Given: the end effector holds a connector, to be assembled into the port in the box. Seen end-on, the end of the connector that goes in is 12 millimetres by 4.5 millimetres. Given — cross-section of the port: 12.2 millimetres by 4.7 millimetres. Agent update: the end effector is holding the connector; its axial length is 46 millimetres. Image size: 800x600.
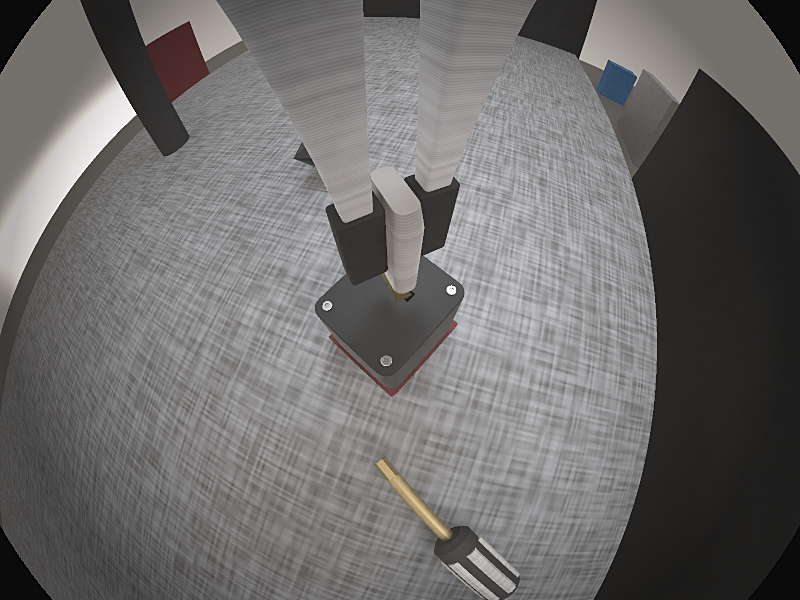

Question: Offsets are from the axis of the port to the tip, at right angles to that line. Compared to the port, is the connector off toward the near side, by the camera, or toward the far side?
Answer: Toward the near side, 6 mm.

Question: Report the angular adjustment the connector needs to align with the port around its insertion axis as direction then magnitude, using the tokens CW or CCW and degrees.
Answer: CCW 21

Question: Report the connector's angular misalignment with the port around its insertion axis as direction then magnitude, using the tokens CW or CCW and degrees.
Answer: CW 21

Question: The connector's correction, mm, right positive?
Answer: 2 mm

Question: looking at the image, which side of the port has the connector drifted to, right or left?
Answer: left

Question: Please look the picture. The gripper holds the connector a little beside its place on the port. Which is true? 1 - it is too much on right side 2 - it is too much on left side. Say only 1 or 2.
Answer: 2
